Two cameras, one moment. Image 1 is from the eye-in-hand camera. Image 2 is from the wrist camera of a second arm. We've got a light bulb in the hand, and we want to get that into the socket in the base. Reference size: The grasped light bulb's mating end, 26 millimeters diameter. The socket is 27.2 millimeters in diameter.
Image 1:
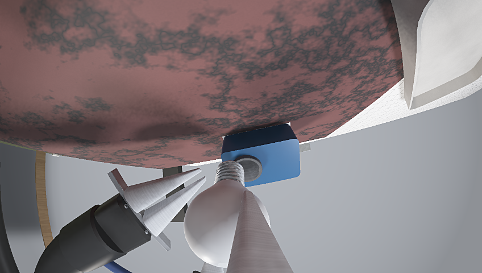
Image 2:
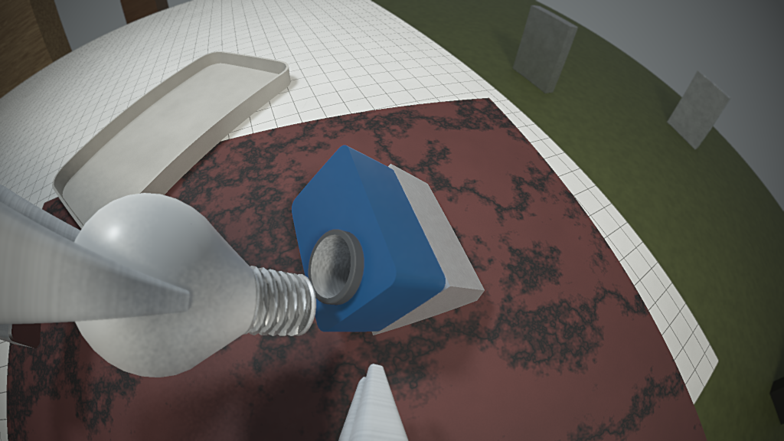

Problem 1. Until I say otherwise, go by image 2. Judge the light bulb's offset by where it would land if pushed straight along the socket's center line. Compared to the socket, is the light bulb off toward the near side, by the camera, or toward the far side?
Toward the far side, 3.3 mm.
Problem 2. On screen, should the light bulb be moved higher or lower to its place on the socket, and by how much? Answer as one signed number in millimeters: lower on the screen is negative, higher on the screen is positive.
+17.8 mm
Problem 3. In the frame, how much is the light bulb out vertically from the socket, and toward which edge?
17.8 mm, toward the bottom edge
